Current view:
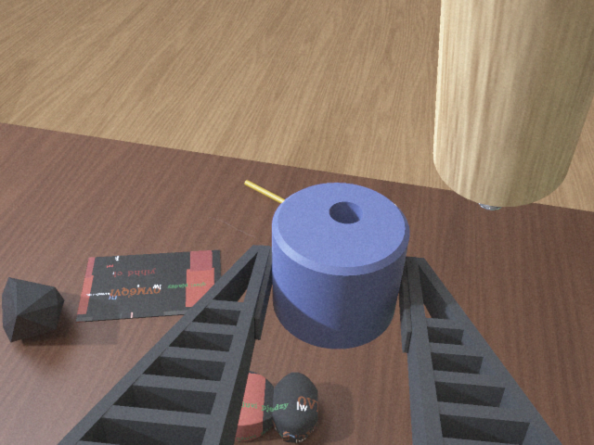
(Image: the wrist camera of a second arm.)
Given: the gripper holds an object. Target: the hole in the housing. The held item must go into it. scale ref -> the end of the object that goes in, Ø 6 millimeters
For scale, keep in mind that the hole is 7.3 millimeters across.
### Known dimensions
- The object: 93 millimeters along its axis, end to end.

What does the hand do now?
Swing the object's back end 6 degrees right and 16 degrees to the far side, pivoting on its tip. Move the object 29.2 mm left and 10.9 mm to the near side. Then guide it straight in.
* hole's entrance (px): (346, 212)
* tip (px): (491, 199)
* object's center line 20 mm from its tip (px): (503, 136)
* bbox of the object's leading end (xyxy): [477, 189, 505, 210]
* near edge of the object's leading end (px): (490, 210)
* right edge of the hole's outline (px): (362, 215)
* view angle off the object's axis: 37 degrees
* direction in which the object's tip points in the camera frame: [0.15, 0.56, 0.81]
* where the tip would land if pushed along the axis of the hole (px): (488, 207)
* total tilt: 17 degrees
